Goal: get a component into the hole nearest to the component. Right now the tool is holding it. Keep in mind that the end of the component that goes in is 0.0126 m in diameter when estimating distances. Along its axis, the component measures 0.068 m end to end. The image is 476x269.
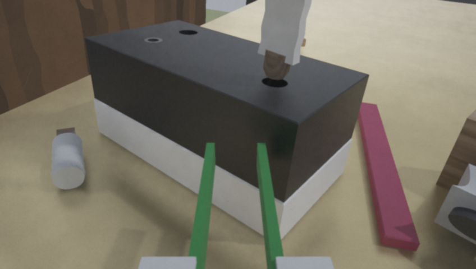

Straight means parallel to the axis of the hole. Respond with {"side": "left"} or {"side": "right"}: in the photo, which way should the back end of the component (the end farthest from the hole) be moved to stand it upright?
{"side": "left"}
